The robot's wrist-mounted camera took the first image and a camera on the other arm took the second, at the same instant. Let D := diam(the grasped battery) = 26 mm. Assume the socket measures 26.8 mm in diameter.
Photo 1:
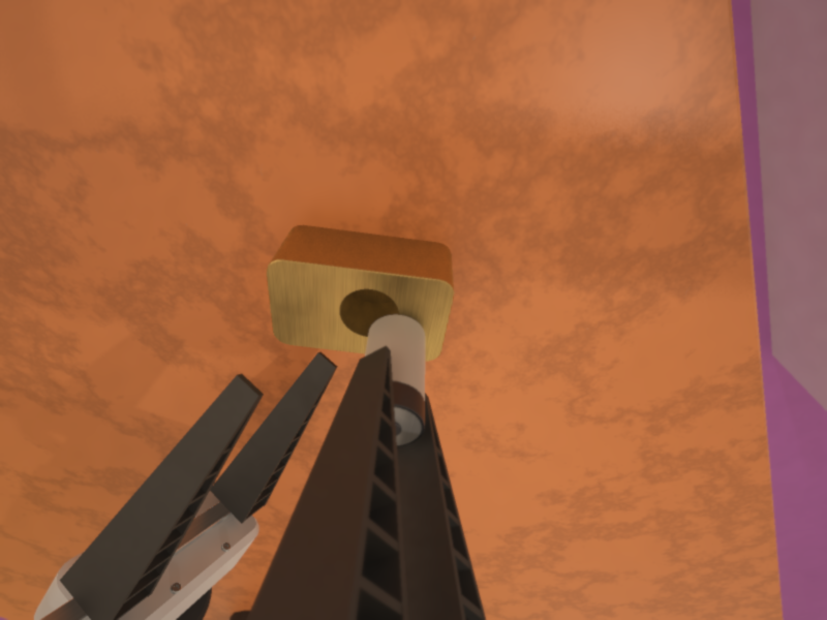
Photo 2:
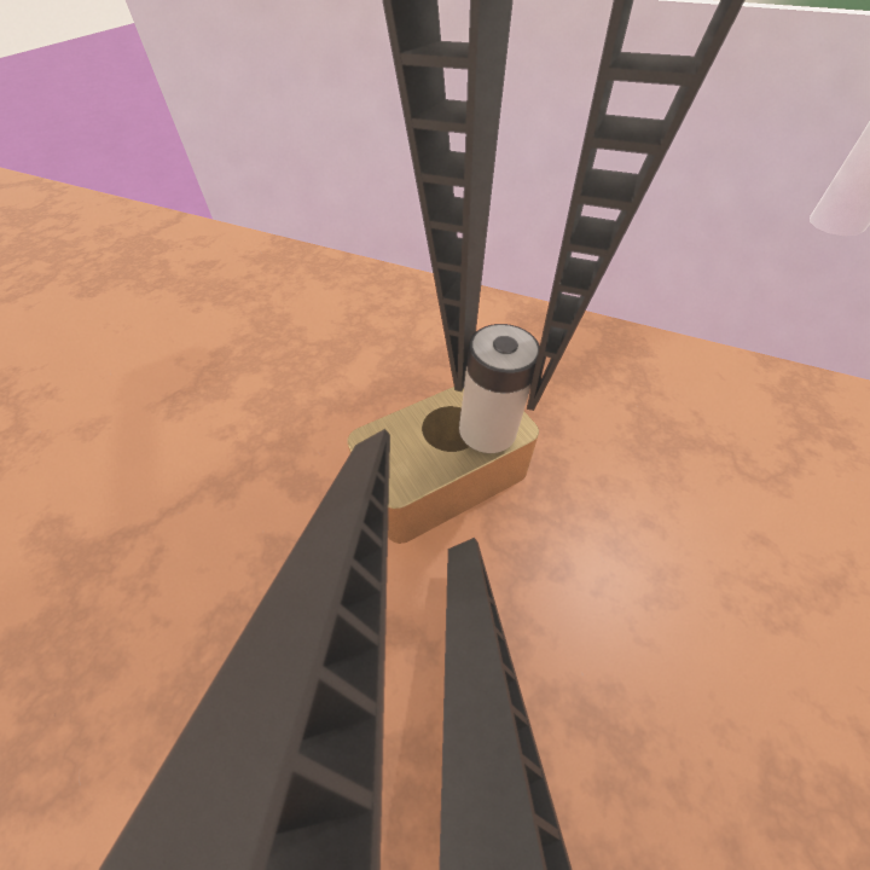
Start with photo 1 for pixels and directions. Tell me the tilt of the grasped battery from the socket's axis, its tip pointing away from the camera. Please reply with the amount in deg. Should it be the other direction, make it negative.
-2
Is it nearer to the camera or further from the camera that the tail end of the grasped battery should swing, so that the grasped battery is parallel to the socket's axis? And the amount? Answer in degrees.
2 degrees nearer
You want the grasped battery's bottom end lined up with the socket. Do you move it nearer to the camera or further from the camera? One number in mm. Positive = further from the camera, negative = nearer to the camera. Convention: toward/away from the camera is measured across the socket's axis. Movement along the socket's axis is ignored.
-9.4
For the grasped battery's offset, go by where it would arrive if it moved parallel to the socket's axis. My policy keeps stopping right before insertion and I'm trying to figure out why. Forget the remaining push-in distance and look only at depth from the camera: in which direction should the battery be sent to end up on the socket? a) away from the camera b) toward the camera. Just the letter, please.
b
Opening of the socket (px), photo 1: (369, 314)
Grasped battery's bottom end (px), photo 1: (396, 336)
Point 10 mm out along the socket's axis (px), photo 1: (366, 328)
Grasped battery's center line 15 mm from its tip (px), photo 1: (394, 359)
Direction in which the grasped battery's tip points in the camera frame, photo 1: [0.04, -0.64, 0.77]
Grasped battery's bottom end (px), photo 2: (487, 429)
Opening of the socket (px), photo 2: (451, 428)
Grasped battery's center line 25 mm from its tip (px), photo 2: (495, 392)
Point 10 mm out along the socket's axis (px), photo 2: (451, 413)
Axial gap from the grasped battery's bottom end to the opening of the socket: 1.0 mm
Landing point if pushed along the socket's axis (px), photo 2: (487, 431)
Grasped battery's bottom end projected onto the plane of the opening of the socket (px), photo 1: (397, 334)
